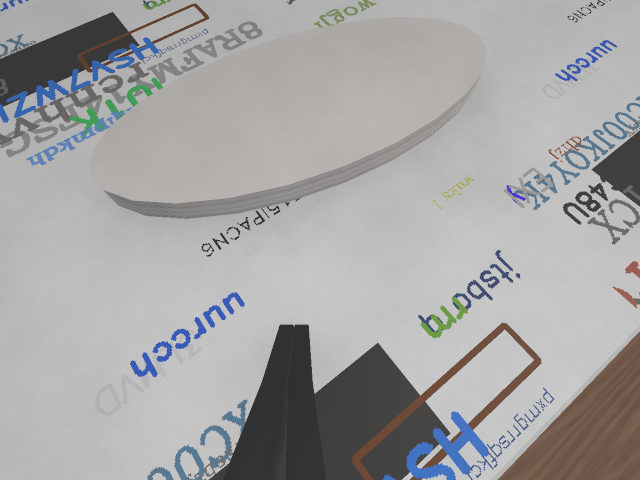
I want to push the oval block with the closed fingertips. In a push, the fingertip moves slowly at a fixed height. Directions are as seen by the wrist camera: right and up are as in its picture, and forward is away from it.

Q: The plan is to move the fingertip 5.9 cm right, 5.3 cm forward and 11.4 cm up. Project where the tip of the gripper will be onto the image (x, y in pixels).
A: [420, 82]

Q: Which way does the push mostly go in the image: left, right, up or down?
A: up

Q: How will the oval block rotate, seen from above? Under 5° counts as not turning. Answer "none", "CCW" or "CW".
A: CCW

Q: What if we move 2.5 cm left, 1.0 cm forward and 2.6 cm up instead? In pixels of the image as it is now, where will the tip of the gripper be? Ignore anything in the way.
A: [230, 266]

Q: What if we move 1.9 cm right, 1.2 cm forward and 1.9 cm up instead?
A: [344, 282]

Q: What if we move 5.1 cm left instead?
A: [151, 341]

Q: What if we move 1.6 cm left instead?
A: [250, 341]
